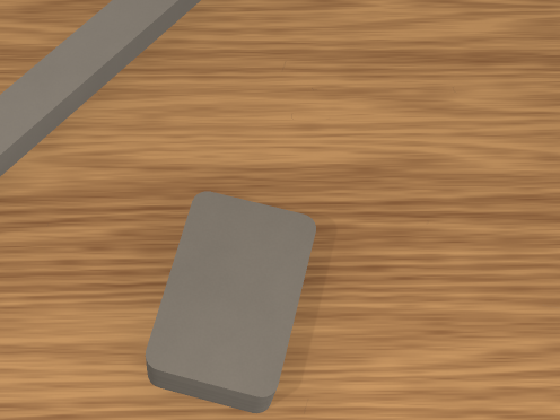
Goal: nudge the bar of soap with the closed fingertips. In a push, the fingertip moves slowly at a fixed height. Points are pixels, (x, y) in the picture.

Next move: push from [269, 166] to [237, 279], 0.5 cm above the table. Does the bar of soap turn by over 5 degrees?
No
